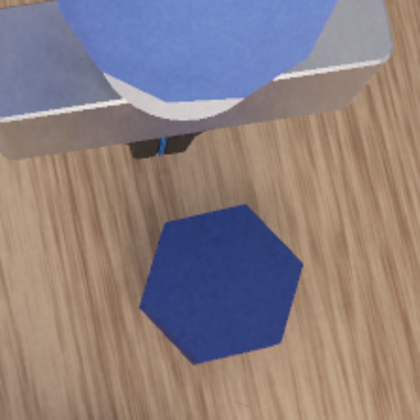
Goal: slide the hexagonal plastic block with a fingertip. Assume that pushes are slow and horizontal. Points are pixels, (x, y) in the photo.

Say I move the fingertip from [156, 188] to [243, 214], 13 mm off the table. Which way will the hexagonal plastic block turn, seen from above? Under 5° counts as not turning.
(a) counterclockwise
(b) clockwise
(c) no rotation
b
